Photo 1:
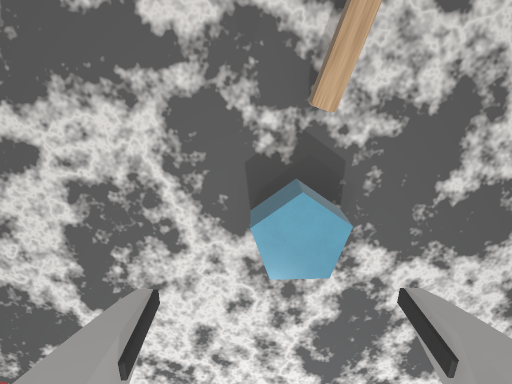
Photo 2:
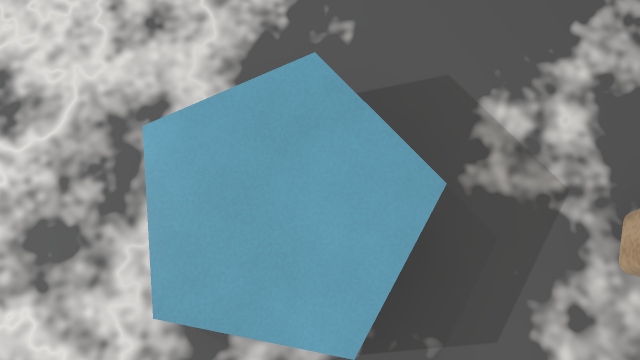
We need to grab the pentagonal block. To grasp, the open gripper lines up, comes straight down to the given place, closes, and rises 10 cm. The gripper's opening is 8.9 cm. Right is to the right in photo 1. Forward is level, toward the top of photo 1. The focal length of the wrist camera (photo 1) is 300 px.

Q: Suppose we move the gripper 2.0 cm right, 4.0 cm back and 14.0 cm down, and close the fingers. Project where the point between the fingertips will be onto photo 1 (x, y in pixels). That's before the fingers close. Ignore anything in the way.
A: (287, 227)

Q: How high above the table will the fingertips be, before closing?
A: 0.8 cm

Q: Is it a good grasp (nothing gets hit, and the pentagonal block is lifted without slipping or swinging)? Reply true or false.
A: true

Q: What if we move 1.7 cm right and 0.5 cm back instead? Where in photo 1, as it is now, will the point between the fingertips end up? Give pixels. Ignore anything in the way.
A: (323, 306)

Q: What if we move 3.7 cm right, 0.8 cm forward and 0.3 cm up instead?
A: (385, 281)

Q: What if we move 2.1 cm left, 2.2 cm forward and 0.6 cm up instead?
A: (218, 251)

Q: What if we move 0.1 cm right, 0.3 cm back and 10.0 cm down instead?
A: (268, 205)

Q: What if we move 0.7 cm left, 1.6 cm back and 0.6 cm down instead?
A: (260, 318)

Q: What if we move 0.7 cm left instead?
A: (260, 295)

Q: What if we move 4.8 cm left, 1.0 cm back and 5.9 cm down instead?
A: (185, 242)

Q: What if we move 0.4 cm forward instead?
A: (279, 286)
